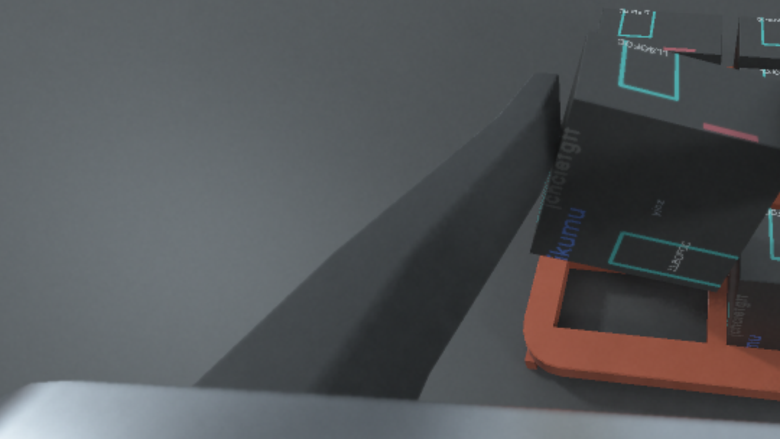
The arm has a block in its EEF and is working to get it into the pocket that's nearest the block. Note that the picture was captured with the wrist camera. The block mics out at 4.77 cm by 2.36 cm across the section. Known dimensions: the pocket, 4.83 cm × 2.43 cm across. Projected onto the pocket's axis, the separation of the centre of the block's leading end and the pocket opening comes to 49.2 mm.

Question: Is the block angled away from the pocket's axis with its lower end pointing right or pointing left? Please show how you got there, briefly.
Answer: Lower end at x=627, y=235
50 mm back along its center line: x=689, y=93
If it were straight, that would be at x=621, y=100
The difference has a component of 68.3 px right
At about 4.77 px/mm, that's 68.3 / 4.77 = 14.3 mm
Its back end leans asin(14.3 / 50) = 17° that way, so its lower end points left
Final answer: left

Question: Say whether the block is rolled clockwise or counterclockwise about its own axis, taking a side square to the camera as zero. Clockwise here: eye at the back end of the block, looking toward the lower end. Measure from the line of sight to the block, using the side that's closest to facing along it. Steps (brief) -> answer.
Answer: Across its lower end, its midline runs from x=537, y=215 to x=714, y=254
Square to the camera, that would run from x=545, y=197 to x=712, y=273
So it's rolled about 15° counterclockwise
Final answer: counterclockwise

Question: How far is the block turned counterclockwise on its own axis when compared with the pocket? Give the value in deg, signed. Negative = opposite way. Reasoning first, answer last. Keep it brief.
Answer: Across its lower end, its midline runs from x=537, y=215 to x=714, y=254
Matched to the pocket, that would run from x=538, y=212 to x=714, y=257
So it's rolled about 3° counterclockwise
Final answer: 3

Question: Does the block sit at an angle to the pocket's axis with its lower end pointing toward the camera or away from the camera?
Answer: toward

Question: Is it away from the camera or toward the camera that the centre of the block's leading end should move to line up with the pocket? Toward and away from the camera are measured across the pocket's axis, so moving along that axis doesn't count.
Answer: away

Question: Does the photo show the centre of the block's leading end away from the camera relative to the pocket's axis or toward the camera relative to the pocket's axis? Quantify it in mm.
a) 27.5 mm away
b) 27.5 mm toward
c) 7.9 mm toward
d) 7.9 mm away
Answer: c
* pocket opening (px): x=633, y=298
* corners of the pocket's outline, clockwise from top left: x=567, y=258, x=710, y=271, x=707, y=343, x=552, y=327
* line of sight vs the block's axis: 40 degrees
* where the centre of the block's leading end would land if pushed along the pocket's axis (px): x=631, y=322
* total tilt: 17 degrees
